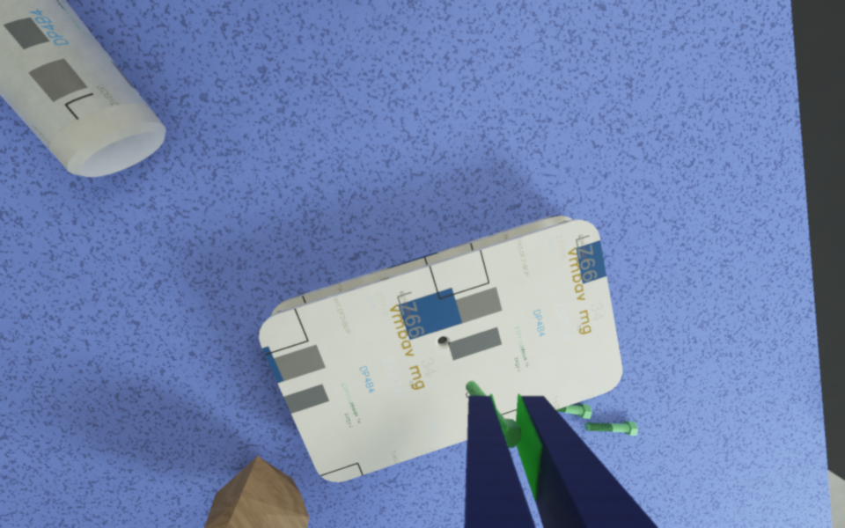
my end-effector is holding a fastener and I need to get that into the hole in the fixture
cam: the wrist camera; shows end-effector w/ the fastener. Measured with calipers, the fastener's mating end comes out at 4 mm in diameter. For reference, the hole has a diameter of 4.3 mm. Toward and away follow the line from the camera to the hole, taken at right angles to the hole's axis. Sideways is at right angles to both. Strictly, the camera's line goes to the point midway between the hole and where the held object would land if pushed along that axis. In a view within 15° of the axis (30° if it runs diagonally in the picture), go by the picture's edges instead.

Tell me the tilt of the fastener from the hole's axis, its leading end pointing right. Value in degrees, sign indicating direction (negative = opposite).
-9

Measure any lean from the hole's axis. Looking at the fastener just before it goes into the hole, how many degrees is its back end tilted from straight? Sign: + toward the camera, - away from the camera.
-4°

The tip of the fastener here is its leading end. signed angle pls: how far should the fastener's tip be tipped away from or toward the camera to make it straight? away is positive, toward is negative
+4°

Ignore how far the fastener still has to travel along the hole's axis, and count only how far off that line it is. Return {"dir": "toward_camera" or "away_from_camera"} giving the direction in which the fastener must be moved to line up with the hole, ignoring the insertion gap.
{"dir": "toward_camera"}

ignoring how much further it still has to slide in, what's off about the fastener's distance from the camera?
it's too far

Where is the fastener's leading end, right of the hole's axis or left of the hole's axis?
right

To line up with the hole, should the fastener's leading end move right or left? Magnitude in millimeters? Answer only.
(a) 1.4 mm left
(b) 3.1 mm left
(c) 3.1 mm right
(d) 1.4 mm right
b

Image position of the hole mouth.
[442, 342]

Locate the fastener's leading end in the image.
[470, 385]

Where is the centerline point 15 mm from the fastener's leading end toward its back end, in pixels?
[492, 414]

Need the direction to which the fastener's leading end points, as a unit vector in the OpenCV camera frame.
[-0.29, -0.23, 0.93]

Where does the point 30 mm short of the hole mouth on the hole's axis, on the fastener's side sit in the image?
[459, 382]

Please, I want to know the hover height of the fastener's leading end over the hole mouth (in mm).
30.9

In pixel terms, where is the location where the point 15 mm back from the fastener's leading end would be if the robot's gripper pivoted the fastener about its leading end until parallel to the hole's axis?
[483, 414]

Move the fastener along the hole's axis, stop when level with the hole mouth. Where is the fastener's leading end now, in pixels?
[452, 343]
